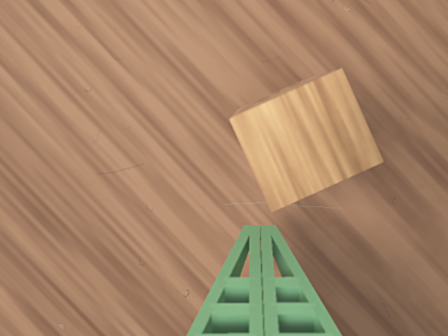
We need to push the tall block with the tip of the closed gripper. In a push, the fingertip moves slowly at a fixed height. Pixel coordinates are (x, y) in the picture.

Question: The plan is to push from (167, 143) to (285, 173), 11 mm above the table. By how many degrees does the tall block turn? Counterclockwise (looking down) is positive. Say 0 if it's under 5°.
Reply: 31

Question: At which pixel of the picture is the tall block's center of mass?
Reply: (291, 128)

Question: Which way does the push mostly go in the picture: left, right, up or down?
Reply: right
